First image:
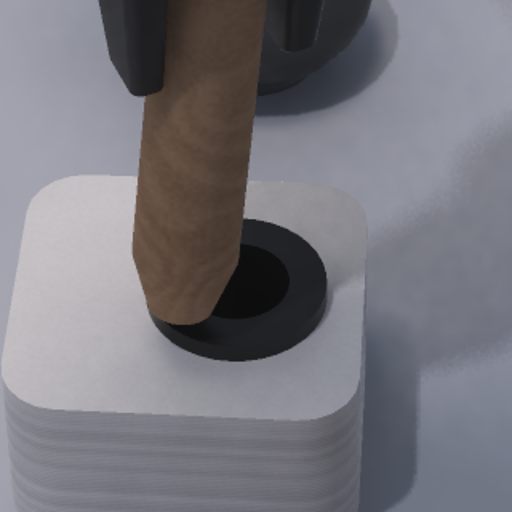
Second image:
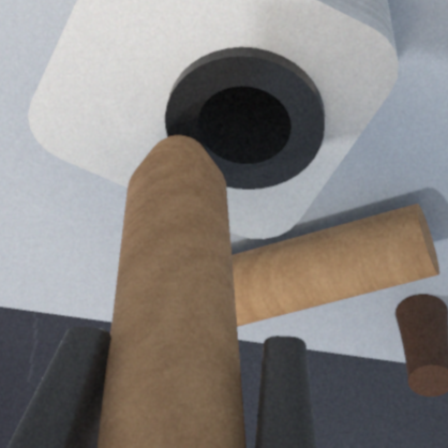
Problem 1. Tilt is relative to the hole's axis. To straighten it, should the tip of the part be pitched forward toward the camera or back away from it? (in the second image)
The tip should be pitched forward toward the camera.
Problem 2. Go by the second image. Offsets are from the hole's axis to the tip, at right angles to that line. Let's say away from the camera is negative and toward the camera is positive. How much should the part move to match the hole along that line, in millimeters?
+7 mm
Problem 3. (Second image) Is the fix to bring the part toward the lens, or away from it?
Toward the lens, 7 mm.
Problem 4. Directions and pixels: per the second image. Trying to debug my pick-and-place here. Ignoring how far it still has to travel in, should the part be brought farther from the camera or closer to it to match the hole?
Closer
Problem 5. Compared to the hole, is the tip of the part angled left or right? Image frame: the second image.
Left.
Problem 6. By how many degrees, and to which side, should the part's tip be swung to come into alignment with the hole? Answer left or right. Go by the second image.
7 degrees, right
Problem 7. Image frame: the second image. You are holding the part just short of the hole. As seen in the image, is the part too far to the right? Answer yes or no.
No
